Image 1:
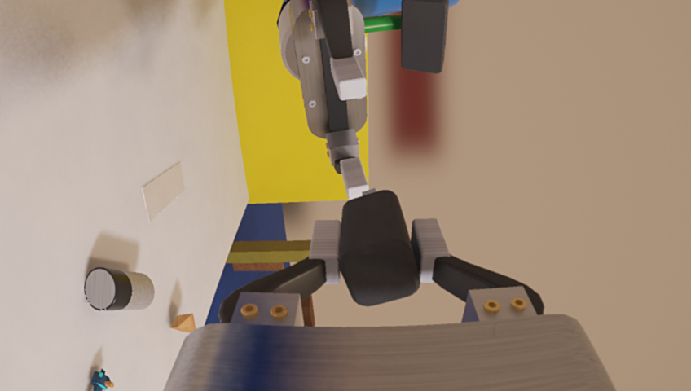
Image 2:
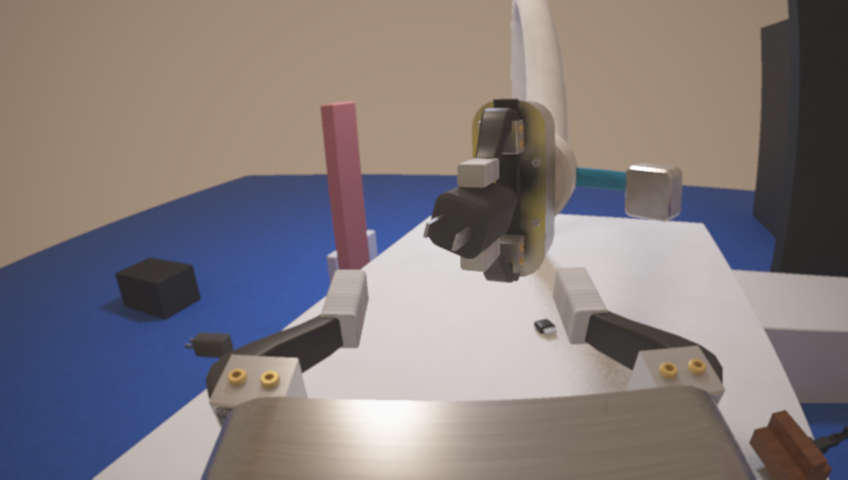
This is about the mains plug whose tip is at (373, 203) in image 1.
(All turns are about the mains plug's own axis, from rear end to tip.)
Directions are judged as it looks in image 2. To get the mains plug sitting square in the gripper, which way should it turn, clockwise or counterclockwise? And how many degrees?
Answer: Counterclockwise, 18 degrees
